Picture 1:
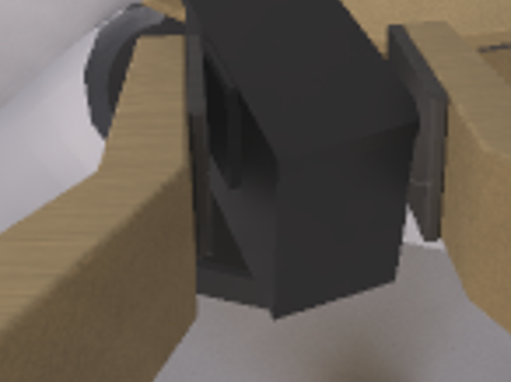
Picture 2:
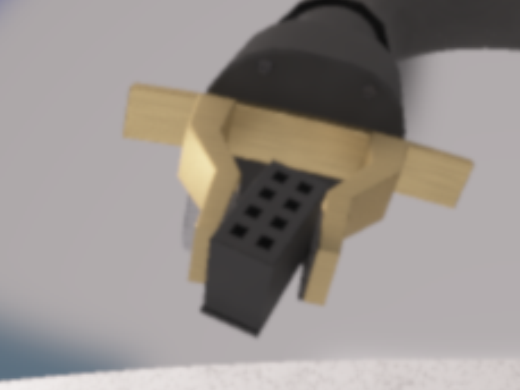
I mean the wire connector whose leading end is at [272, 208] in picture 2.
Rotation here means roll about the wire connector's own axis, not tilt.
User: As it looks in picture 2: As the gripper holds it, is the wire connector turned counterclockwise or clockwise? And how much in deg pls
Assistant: clockwise, 17°
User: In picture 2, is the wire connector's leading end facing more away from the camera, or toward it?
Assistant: toward
